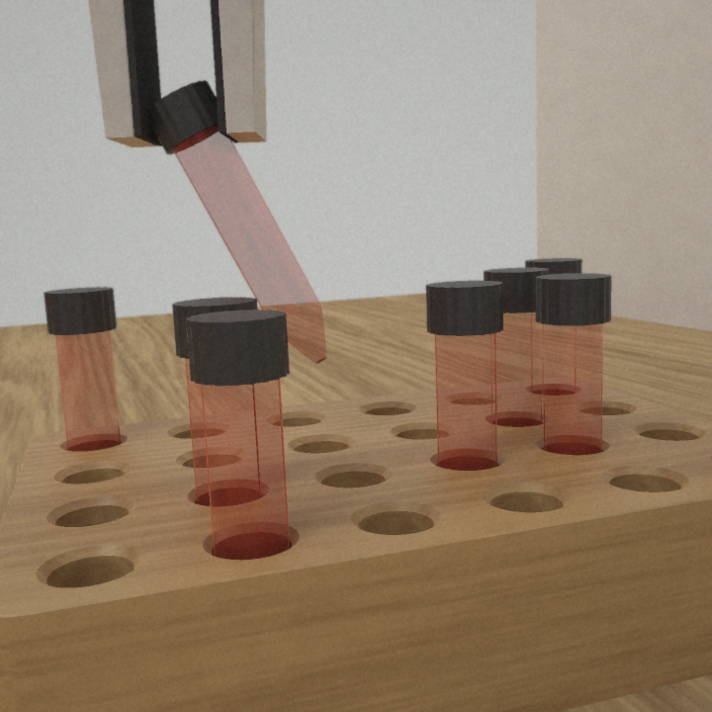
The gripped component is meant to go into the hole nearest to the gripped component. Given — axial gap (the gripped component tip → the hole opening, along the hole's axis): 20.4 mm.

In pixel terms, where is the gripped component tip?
(321, 360)
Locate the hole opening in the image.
(321, 443)
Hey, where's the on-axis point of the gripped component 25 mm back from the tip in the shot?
(273, 274)
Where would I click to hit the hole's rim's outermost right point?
(349, 441)
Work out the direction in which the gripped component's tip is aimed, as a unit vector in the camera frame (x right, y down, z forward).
[0.47, 0.86, 0.18]
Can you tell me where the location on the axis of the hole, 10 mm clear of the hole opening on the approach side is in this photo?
(319, 405)
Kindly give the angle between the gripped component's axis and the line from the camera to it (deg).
81
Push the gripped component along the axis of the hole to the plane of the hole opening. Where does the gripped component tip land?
(324, 437)
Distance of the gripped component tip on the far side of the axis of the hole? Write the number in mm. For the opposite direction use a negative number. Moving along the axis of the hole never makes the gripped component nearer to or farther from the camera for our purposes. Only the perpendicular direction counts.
5
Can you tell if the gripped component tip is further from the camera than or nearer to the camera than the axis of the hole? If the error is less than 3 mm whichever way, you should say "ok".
Further
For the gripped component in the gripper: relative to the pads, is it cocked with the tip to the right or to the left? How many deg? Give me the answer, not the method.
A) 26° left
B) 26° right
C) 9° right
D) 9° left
B
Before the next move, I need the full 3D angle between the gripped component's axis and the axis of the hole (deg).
26
